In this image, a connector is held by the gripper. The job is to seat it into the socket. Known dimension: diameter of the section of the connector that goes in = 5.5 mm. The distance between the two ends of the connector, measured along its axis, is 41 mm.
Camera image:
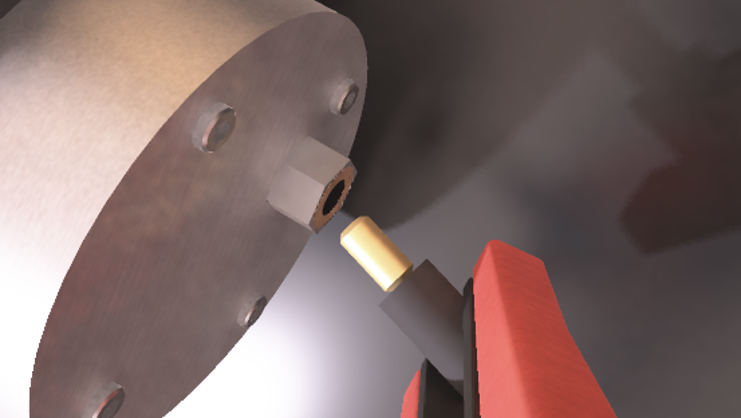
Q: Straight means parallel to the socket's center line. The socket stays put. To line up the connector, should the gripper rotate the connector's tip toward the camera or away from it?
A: Rotate the tip 8° away from the camera.
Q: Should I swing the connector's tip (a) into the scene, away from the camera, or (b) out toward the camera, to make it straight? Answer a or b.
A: a
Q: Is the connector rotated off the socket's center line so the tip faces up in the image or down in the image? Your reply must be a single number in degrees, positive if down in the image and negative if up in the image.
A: -16
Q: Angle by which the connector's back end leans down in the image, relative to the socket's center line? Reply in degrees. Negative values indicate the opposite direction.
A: 16
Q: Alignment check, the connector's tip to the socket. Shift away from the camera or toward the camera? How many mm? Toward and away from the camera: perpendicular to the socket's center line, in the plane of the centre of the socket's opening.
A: Away, 6 mm
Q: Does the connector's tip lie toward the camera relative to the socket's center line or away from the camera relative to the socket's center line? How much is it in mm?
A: Toward, 6 mm
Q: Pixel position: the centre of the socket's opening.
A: [333, 197]
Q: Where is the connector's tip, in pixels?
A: [350, 225]
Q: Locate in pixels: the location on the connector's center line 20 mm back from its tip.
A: [446, 328]
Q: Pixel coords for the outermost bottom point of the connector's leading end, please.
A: [340, 235]
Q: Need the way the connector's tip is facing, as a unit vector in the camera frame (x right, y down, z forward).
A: [-0.69, -0.71, 0.12]
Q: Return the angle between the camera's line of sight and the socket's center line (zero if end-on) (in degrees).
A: 73 degrees
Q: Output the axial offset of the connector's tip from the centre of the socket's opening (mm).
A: 6 mm
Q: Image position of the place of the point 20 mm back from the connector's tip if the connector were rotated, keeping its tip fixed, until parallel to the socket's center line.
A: [470, 296]
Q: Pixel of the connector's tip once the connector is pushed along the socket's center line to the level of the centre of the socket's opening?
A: [315, 204]
